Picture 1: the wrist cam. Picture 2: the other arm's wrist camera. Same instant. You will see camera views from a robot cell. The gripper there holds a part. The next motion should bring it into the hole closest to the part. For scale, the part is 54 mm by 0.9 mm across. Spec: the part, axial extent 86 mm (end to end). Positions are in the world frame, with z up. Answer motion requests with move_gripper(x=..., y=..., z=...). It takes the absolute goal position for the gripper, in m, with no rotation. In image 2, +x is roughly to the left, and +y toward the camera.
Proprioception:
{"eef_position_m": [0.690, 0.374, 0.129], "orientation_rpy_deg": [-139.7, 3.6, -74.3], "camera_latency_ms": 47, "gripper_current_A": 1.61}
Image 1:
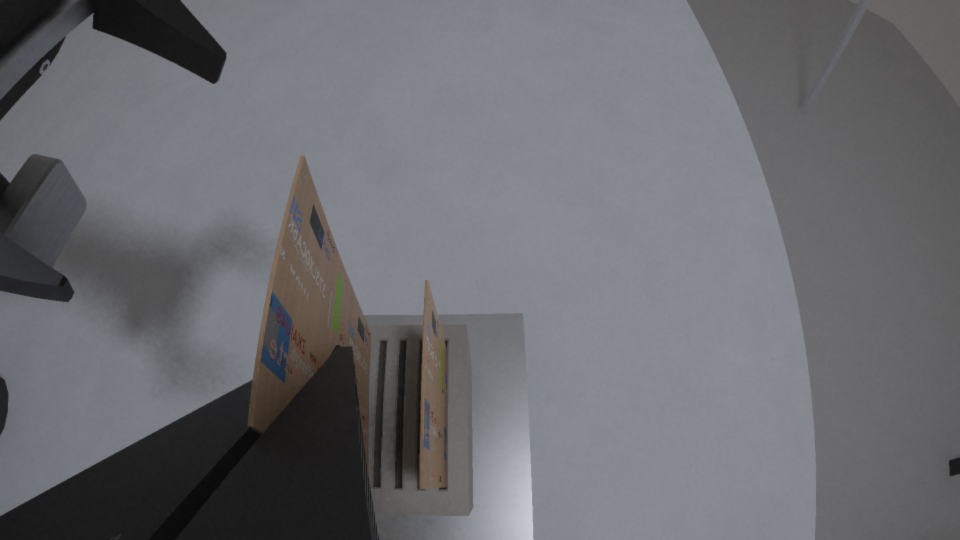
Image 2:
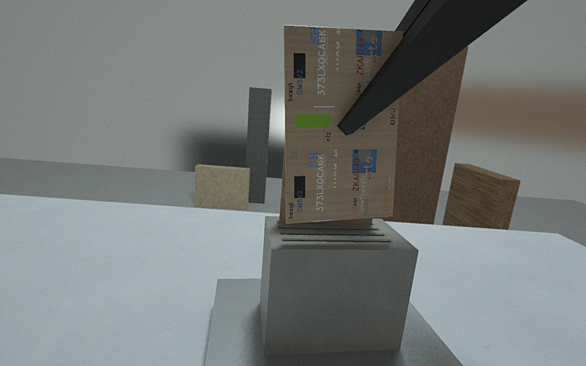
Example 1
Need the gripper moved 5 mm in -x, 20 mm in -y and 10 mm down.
move_gripper(x=0.685, y=0.354, z=0.119)
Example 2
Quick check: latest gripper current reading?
1.61 A
